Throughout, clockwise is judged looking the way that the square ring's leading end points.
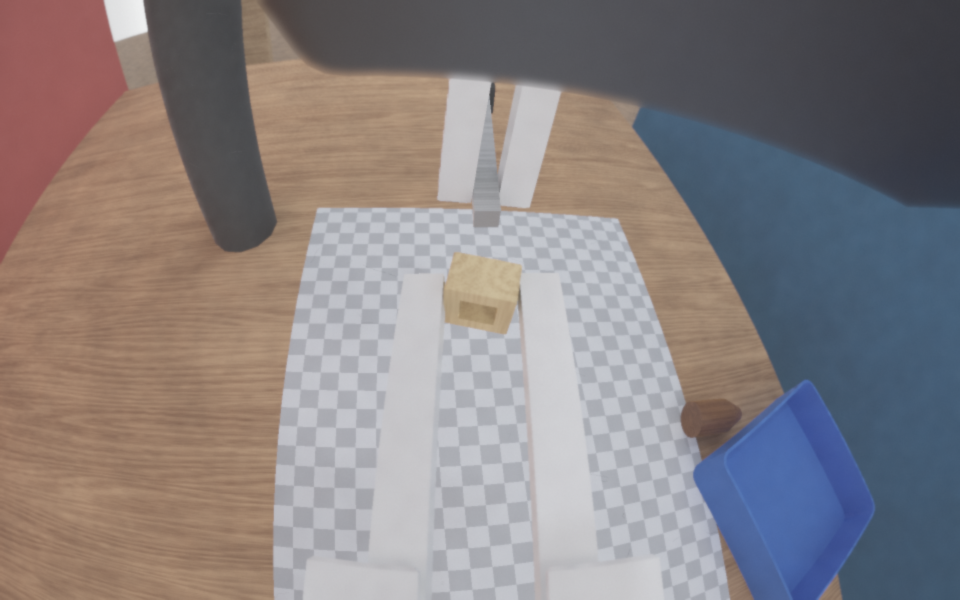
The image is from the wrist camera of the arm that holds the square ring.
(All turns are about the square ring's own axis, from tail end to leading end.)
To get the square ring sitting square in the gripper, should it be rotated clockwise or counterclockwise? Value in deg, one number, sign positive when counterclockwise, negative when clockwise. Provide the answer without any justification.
6

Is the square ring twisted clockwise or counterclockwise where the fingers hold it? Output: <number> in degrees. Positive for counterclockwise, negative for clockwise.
-6
